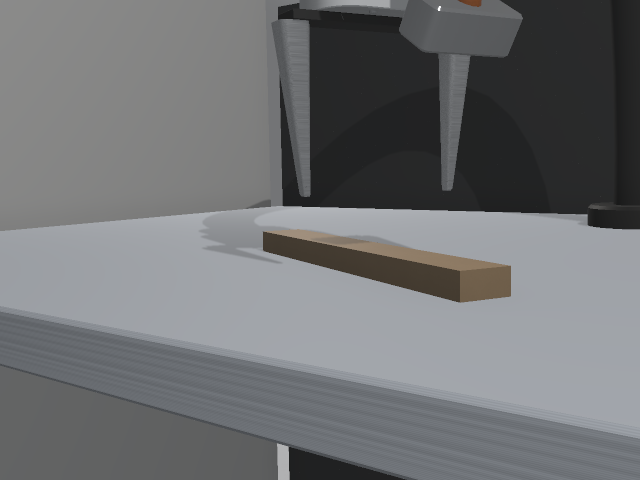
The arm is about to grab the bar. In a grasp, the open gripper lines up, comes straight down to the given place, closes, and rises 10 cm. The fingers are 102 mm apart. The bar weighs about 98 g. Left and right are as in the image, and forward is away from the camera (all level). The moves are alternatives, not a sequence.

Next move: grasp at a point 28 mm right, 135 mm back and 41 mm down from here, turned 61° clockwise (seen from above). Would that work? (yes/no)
no

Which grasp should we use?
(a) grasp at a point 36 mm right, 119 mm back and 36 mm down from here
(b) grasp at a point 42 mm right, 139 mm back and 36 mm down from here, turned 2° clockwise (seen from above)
(a)

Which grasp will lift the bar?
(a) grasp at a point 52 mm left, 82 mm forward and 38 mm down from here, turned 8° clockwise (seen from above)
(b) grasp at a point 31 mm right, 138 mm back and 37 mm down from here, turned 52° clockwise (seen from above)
(a)

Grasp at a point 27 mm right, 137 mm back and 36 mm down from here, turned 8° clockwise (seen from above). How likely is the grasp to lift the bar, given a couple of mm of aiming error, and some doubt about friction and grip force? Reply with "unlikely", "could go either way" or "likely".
could go either way

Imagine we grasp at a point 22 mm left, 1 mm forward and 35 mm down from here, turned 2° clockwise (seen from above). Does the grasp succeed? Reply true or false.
true

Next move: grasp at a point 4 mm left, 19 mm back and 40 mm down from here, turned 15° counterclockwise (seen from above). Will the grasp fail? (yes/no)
no

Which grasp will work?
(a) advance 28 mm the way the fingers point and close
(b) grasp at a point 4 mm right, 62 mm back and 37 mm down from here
(b)

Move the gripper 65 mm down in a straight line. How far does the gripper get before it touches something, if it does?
About 46 mm

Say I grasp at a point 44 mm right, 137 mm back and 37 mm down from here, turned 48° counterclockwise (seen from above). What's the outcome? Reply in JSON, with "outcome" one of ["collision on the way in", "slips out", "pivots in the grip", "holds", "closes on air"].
{"outcome": "slips out"}

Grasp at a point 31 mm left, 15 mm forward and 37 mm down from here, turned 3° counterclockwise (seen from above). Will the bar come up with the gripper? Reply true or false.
true
